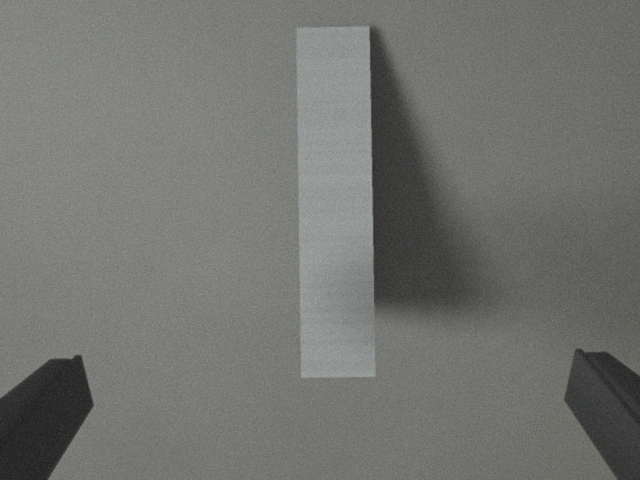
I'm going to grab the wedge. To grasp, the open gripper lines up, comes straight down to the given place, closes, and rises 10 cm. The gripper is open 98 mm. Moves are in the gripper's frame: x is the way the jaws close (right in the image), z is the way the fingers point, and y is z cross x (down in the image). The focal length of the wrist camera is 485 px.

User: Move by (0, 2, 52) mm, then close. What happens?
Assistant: The fingers miss it, and close on air.

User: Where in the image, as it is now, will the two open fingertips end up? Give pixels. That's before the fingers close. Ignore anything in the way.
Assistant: (164, 274) and (487, 269)

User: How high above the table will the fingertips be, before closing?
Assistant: 41 mm

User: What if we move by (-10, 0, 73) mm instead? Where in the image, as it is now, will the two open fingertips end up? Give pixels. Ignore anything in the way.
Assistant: (152, 242) and (438, 238)

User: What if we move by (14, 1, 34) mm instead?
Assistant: (197, 299) and (560, 294)

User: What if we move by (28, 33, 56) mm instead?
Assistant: (264, 349) and (556, 345)

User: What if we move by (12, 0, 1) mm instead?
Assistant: (147, 375) and (623, 369)
